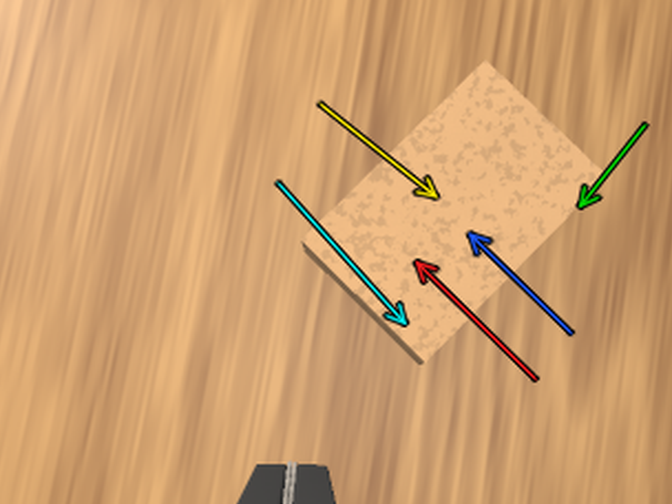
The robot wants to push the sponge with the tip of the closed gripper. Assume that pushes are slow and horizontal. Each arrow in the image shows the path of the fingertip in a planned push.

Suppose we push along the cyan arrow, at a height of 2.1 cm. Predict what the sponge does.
It slides, and turns counterclockwise by about 45° (seen from above).
